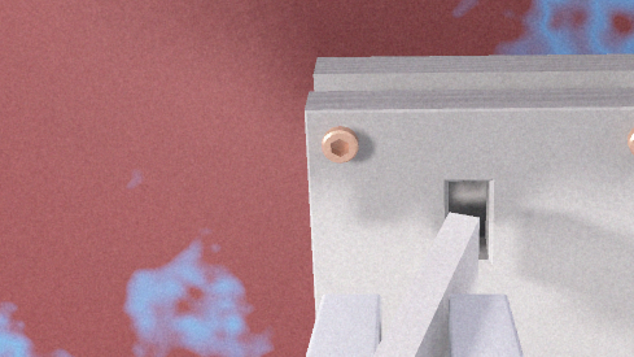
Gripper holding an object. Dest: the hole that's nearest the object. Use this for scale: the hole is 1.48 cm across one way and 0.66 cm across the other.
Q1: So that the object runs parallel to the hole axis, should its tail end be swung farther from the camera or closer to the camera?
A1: Farther
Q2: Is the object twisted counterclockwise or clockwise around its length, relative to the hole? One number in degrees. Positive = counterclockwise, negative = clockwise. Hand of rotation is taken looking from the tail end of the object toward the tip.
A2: -1
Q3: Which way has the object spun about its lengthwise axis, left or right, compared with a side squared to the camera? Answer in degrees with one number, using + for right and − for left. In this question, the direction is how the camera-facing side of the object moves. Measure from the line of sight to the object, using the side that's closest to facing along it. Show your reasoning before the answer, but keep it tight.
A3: Across its tip, its midline runs from [454, 246] to [475, 250]
Square to the camera, that would run from [455, 243] to [474, 253]
So it's rolled about 20° left
So: -20
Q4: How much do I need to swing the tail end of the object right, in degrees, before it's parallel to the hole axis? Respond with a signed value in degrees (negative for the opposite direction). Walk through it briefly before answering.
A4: Tip at [464, 248]
20 mm back along its center line: [426, 330]
If it were straight, that would be at [472, 335]
The difference has a component of 45.6 px left
At about 7.35 px/mm, that's 45.6 / 7.35 = 6.2 mm
Its tail end leans asin(6.2 / 20) = 18° that way, so its tip points right
So: 18
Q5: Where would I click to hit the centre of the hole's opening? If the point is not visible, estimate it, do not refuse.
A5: [468, 223]
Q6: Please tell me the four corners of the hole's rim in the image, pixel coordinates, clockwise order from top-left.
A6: [448, 183], [490, 183], [488, 262], [448, 262]
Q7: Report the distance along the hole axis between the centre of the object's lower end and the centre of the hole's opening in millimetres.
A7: 6.8 mm
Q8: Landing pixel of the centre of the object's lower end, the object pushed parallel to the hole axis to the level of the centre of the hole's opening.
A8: [462, 223]
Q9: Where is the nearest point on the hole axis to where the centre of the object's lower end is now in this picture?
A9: [471, 248]
